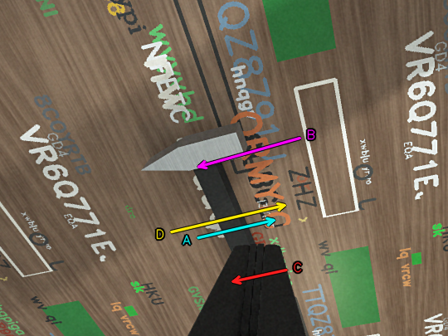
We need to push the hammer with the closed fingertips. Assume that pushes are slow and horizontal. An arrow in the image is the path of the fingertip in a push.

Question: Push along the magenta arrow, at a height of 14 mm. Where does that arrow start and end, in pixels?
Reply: From (299, 138) to (199, 166)

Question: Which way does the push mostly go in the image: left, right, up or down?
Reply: left

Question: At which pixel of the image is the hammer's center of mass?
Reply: (207, 160)

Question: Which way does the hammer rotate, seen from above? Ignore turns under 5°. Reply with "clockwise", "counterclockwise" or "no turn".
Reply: no turn
